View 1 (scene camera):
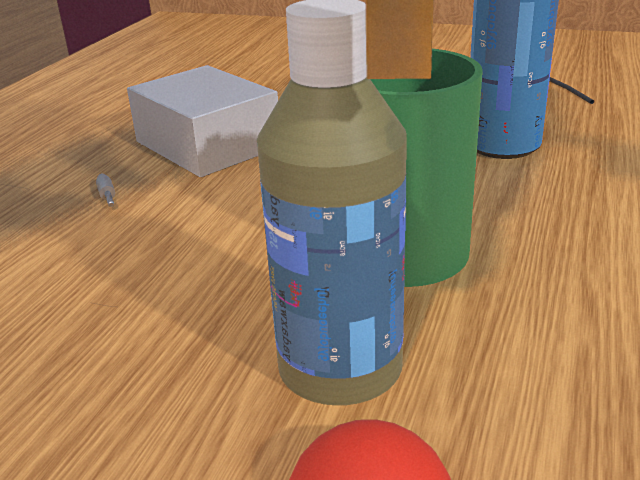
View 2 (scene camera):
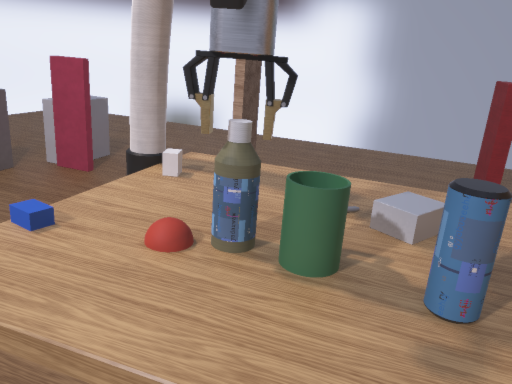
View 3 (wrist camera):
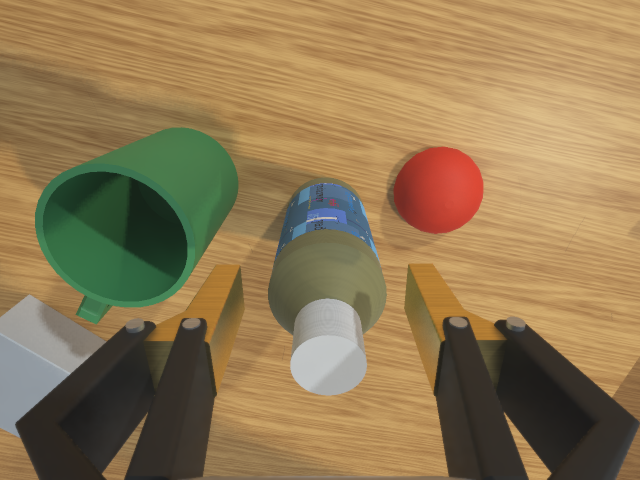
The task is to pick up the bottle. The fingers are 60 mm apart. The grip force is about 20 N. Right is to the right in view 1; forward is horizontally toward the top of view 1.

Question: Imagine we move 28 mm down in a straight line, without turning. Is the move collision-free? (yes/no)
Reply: yes
